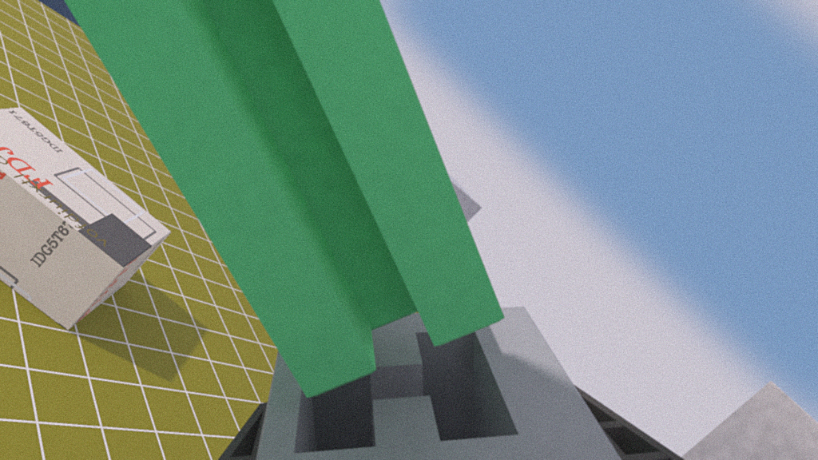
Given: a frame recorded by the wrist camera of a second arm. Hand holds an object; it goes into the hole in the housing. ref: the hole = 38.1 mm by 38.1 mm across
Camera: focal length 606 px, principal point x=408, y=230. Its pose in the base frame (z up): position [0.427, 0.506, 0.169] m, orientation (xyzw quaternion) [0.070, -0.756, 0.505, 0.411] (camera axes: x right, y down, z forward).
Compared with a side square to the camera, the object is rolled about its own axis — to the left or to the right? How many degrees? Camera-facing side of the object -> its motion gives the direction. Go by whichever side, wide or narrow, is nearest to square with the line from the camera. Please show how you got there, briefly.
Across its tip, its midline runs from x=318, y=340 to x=476, y=275
Square to the camera, that would run from x=318, y=346 to x=473, y=270
So it's rolled about 8° to the left
Answer: 8° left
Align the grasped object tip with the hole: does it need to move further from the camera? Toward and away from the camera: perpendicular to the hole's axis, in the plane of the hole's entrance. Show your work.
Tip at x=397, y=308, hole at x=398, y=381
Gap along the axis ≈ 11.7 mm
Pushed straight in, it lands at x=398, y=357
Its miss has a component of 23.2 px further from the camera
Scale that way ≈ 2.65 px/mm
Offset = 23.2 / 2.65 = 8.8 mm
Answer: No
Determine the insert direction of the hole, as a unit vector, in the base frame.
[-0.68, 0.19, -0.70]
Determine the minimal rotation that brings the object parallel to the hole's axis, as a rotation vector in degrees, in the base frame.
[-3, -21, -3]
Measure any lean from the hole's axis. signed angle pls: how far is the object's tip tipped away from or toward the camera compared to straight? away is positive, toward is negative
+7°
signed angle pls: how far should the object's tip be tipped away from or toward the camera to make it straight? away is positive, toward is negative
-7°
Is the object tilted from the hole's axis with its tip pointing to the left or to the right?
Right
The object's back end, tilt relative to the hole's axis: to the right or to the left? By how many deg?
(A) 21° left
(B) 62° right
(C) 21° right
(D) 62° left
A
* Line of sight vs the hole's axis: 57°
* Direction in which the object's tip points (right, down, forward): [0.37, 0.83, 0.41]
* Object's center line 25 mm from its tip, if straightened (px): x=393, y=190
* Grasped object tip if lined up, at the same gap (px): x=397, y=328
